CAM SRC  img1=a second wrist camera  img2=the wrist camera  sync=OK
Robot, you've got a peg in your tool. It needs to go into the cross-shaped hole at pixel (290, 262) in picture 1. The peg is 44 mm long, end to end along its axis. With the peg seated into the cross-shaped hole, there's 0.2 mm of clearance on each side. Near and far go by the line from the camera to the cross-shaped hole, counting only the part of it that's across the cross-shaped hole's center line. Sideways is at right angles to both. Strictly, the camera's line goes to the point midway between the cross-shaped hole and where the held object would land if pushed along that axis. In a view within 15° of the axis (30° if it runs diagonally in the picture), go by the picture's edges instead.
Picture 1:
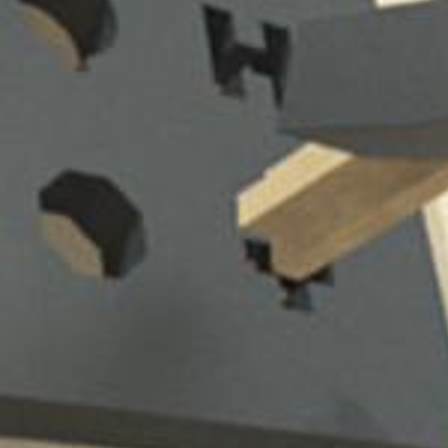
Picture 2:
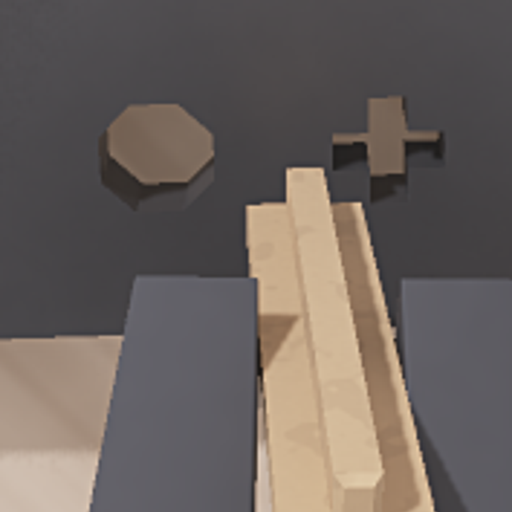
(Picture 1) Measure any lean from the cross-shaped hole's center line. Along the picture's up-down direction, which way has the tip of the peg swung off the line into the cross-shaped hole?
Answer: Upward
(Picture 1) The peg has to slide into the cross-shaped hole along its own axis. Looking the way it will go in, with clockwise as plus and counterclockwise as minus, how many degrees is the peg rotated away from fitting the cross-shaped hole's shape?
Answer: +3°
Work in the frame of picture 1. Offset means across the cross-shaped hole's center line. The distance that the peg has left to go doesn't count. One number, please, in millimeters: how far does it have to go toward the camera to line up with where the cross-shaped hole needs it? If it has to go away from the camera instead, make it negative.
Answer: -7.8 mm
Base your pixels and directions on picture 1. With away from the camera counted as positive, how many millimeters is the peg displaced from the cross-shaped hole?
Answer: -7.8 mm
